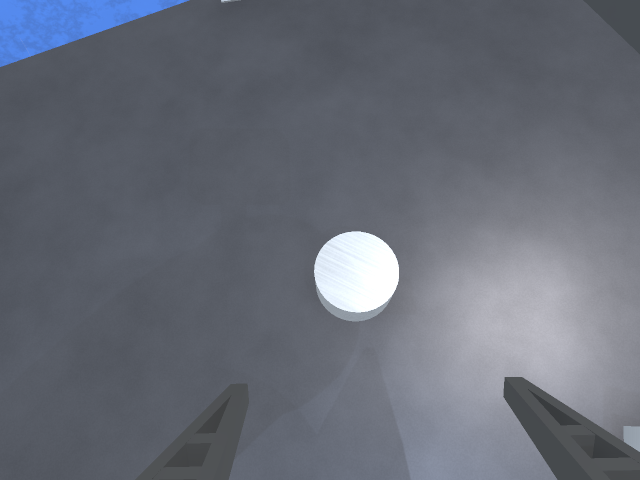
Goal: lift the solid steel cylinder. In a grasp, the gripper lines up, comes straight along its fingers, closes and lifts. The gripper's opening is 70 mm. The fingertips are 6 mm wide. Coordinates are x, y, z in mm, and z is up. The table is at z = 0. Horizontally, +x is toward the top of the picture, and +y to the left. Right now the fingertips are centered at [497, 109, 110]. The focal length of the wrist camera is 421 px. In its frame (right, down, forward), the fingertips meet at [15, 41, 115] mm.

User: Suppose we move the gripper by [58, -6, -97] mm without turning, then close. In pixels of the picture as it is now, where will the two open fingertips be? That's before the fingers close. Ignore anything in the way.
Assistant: [298, 286] and [428, 282]

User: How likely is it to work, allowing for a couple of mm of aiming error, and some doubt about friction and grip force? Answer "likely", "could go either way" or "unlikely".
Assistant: likely

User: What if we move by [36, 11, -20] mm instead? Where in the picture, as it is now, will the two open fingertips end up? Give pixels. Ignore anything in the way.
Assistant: [234, 286] and [432, 280]

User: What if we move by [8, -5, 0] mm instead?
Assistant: [266, 362] and [515, 355]

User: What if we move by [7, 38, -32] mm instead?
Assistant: [160, 377] and [357, 372]

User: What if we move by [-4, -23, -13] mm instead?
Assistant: [333, 410] and [569, 405]

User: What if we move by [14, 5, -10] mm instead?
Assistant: [241, 345] and [467, 339]

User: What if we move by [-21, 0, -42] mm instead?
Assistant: [266, 460] and [467, 456]
